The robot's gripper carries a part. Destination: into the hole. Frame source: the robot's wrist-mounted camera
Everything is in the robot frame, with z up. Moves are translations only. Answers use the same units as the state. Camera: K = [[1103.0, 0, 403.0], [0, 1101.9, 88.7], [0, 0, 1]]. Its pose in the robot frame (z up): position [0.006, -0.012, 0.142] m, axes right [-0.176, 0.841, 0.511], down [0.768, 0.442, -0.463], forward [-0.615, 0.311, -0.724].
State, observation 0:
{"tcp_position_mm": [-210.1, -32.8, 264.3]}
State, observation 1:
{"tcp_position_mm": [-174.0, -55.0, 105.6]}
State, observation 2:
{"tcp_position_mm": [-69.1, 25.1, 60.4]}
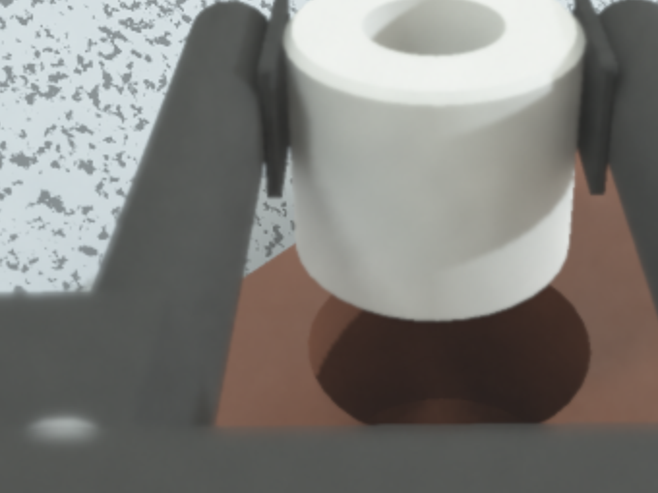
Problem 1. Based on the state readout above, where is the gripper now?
[-69.1, 25.1, 60.4]
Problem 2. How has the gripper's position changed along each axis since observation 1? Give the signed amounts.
[104.9, 80.1, -45.2]
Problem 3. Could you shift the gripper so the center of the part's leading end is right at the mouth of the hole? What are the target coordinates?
[-63.6, 35.0, 50.1]
